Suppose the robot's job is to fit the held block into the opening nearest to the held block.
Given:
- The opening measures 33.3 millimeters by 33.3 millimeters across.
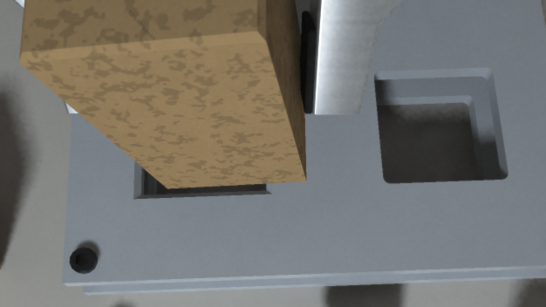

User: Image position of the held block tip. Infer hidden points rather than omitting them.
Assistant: (236, 120)

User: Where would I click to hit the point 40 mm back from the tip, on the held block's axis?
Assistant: (178, 7)

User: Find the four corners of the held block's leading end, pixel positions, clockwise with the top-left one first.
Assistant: (175, 66), (299, 55), (302, 178), (172, 185)

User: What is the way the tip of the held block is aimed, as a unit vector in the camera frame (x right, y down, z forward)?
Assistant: [0.14, 0.20, 0.97]

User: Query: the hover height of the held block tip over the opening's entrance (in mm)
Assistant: 32 mm

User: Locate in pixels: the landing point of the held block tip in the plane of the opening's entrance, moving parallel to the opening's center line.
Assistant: (245, 174)

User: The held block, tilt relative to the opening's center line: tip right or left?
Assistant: right

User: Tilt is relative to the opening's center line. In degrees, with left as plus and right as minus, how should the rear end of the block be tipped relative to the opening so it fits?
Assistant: -8°

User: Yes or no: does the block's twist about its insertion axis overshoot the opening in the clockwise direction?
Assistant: Yes

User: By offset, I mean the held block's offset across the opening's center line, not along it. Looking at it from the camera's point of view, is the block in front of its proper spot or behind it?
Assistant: front

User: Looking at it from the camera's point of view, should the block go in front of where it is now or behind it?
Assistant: behind

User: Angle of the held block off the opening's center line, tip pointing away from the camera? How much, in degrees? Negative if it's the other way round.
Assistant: 1

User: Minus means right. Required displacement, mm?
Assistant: 8 mm

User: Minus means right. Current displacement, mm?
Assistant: -8 mm
